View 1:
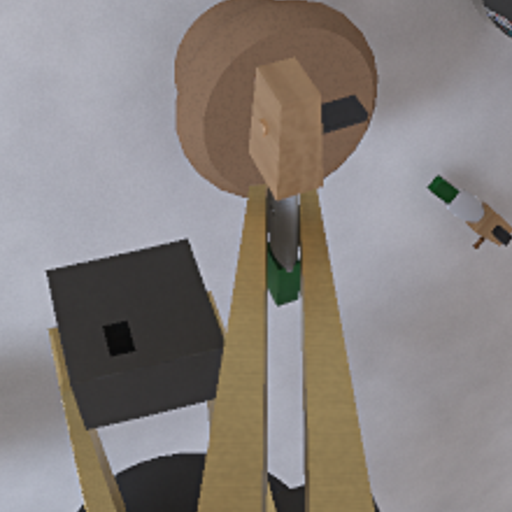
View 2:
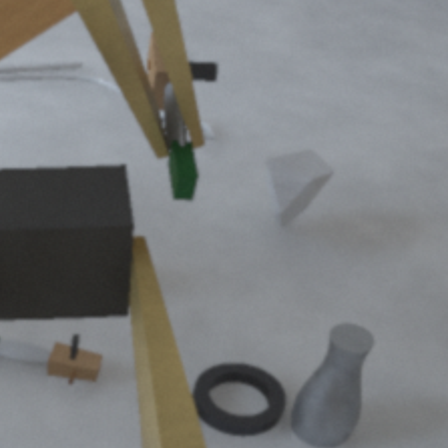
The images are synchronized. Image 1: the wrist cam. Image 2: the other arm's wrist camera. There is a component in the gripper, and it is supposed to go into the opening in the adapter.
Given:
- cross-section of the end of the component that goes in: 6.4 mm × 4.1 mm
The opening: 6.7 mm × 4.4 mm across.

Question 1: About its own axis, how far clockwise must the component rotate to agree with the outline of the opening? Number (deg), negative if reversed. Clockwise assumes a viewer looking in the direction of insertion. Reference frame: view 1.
5
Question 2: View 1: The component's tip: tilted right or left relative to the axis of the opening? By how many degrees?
left, 2°
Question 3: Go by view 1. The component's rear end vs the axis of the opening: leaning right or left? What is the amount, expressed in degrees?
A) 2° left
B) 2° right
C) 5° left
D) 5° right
B
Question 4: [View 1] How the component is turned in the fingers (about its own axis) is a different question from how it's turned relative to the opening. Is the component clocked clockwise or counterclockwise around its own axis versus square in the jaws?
counterclockwise
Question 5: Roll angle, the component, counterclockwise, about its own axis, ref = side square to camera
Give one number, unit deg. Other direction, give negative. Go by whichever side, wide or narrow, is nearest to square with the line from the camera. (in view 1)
25
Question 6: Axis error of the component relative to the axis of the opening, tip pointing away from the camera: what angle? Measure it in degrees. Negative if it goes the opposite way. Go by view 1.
1
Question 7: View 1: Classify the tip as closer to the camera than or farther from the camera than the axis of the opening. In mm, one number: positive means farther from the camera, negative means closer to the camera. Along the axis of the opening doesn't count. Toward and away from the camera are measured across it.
5.9
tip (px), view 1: (280, 291)
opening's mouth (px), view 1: (119, 338)
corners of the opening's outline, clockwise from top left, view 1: (102, 326), (127, 320), (136, 351), (110, 357)
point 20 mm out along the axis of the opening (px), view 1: (101, 265)
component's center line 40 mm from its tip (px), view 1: (286, 126)
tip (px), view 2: (186, 190)
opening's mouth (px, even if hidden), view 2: (35, 193)
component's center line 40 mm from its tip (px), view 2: (164, 68)
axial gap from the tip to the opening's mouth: 0.4 mm
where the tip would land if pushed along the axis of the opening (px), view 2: (186, 191)
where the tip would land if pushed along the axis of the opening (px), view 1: (280, 292)
